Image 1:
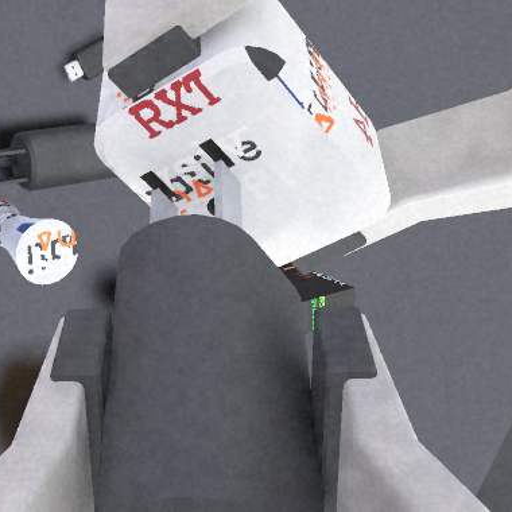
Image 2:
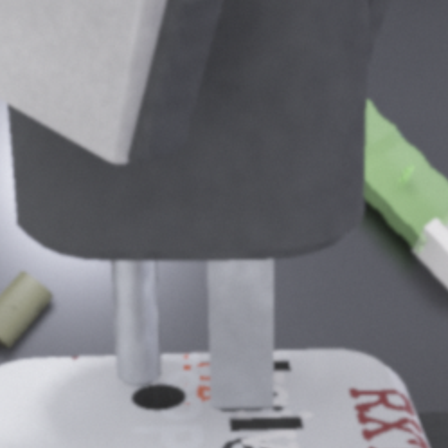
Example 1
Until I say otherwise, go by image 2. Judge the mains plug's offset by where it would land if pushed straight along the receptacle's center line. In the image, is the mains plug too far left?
Yes

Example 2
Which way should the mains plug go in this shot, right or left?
It should go right.

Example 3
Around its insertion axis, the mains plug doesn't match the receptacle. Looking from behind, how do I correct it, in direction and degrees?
Counter-clockwise by 4°
